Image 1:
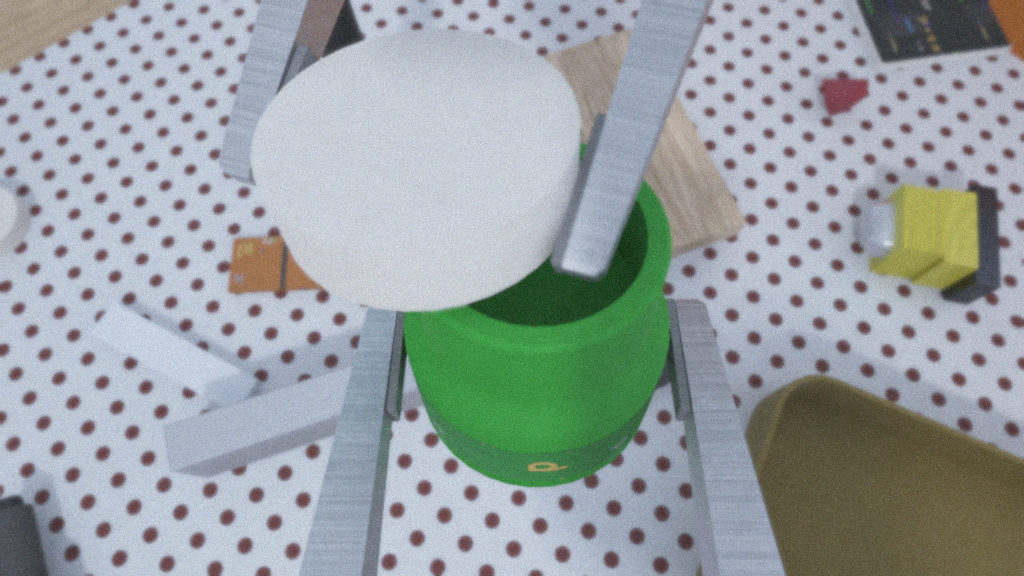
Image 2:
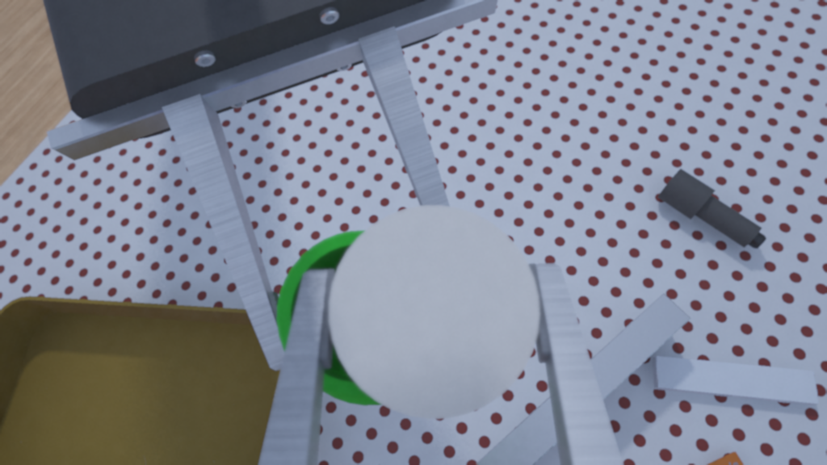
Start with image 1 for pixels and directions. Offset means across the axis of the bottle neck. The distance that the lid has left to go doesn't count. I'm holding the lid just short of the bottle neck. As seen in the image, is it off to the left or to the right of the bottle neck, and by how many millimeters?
To the left, 13.5 mm
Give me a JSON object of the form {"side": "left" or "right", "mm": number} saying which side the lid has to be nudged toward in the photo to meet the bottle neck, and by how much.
{"side": "right", "mm": 13.5}
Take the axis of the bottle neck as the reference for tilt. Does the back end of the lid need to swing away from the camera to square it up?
No
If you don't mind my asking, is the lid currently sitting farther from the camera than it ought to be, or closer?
farther
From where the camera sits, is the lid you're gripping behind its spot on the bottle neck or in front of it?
Behind
